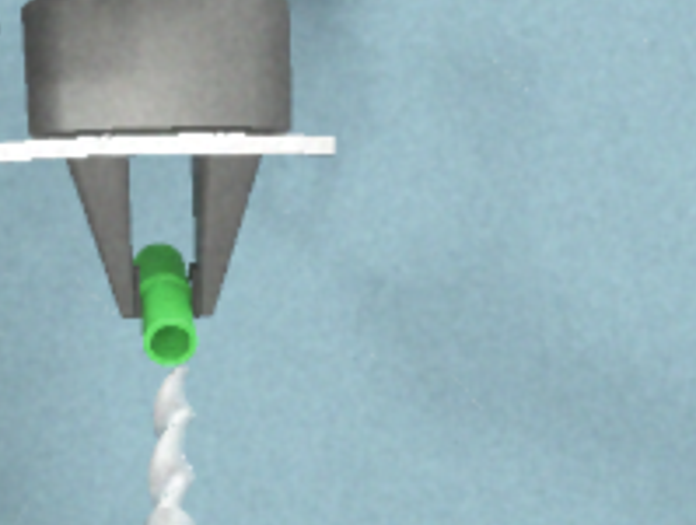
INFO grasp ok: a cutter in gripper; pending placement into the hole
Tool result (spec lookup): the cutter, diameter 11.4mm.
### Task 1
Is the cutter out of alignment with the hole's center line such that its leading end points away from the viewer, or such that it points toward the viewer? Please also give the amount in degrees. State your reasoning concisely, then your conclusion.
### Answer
Leading end at (175, 380)
50 mm back along its center line: (171, 483)
If it were straight, that would be at (190, 484)
The difference has a component of 3.4 px toward the viewer
At about 3.43 px/mm, that's 3.4 / 3.43 = 1.0 mm
Its rear end leans asin(1.0 / 50) = 1° that way, so its leading end points away from the viewer
=> Away, 1°

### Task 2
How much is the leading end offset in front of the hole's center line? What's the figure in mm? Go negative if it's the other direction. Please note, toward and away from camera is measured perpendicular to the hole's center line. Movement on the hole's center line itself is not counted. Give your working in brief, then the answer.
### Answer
Leading end at (175, 380), hole at (170, 343)
Gap along the axis ≈ 20.9 mm
Pushed straight in, it lands at (170, 347)
Its miss has a component of 4.4 px away from the viewer
Scale that way ≈ 2.9 px/mm
Offset = 4.4 / 2.9 = 1.5 mm
=> -1.5

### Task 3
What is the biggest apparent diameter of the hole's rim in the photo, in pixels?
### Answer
41 px

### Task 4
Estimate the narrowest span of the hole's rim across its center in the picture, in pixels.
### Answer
36 px

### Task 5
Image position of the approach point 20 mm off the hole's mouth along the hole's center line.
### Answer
(175, 374)
